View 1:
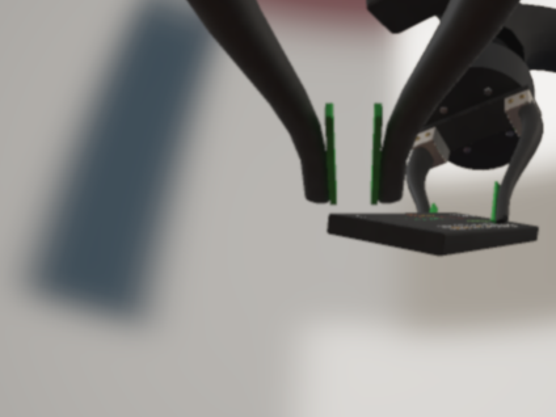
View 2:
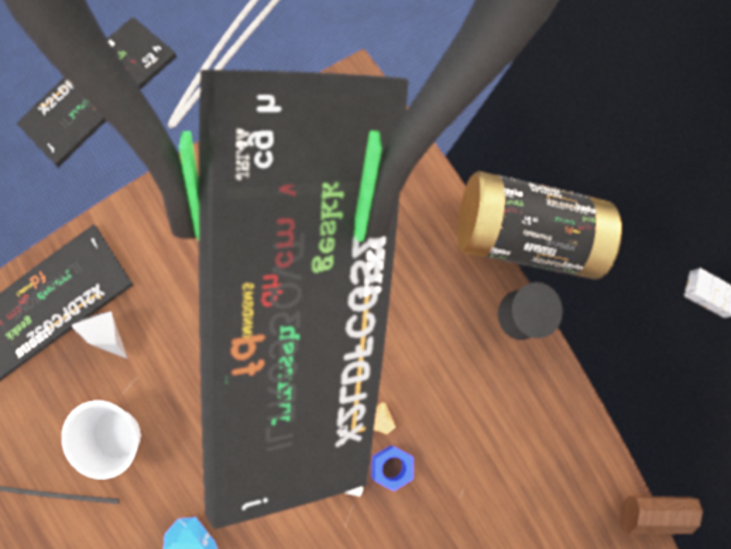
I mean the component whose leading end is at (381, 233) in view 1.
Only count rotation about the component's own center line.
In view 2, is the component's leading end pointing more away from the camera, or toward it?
Away
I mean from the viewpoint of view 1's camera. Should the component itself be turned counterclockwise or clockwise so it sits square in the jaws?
Counterclockwise
